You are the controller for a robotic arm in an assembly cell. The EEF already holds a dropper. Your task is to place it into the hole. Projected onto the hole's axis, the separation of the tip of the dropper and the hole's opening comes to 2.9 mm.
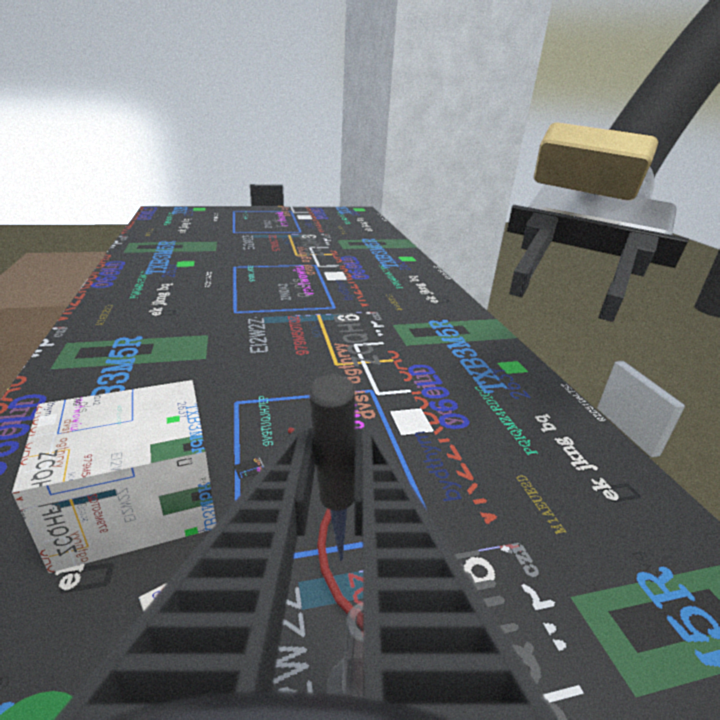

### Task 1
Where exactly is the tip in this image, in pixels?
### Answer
(341, 559)
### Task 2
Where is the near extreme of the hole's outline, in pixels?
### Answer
(366, 633)
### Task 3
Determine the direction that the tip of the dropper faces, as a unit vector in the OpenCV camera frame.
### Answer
[0.00, 0.76, 0.65]
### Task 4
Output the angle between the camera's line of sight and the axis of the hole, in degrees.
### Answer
30°
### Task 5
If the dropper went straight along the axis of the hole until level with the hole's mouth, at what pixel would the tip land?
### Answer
(340, 563)
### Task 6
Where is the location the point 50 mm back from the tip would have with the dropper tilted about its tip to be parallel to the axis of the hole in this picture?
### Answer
(345, 472)
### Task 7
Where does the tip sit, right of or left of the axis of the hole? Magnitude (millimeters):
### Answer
left, 12 mm
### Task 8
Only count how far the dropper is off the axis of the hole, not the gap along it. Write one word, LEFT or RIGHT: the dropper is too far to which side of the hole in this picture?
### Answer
LEFT
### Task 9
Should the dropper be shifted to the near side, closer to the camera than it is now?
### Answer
Yes
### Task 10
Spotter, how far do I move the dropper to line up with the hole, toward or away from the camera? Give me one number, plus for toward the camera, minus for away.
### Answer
+24 mm
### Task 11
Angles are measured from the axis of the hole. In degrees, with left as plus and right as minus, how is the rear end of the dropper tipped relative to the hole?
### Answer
+2°
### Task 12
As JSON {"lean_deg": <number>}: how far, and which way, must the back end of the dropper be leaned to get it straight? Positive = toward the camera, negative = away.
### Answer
{"lean_deg": -10}
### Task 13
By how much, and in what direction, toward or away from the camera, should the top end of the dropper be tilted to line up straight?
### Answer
10° away from the camera
